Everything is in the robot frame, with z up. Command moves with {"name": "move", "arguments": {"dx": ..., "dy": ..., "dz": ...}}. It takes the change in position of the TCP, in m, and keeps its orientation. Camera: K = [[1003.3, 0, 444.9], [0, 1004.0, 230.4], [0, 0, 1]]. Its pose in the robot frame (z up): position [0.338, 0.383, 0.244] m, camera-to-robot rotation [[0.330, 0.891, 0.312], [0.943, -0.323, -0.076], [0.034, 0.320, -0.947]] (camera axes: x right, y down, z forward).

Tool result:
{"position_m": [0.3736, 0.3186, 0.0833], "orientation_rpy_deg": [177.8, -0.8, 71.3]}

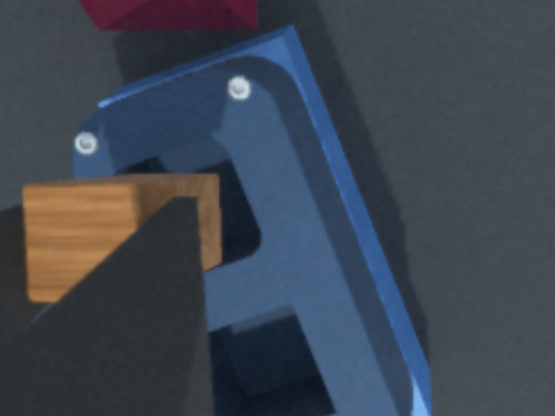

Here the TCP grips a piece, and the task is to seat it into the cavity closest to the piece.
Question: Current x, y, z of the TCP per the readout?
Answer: [0.3736, 0.3186, 0.0833]
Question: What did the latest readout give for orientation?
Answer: [177.8, -0.8, 71.3]
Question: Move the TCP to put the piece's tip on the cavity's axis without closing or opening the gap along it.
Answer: {"name": "move", "arguments": {"dx": 0.0000, "dy": 0.0015, "dz": 0.0000}}
